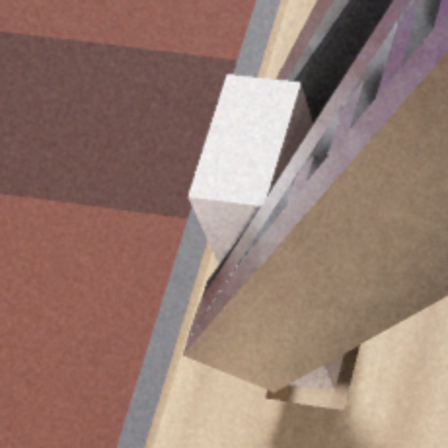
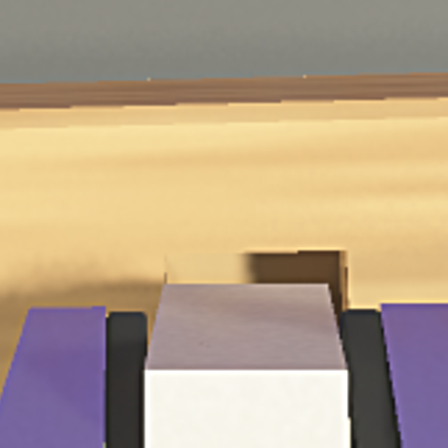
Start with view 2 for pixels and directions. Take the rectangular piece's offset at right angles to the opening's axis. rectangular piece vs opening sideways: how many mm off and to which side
1 mm, left
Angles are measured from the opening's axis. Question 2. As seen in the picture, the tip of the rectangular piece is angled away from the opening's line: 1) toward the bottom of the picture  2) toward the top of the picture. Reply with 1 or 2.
1
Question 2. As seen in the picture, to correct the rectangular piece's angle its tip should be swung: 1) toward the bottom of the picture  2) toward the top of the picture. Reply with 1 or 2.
2
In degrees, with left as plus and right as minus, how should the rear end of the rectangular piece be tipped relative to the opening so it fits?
-2°
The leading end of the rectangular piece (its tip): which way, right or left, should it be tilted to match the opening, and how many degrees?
Left, 2°
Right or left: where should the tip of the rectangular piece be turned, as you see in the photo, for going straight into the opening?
left
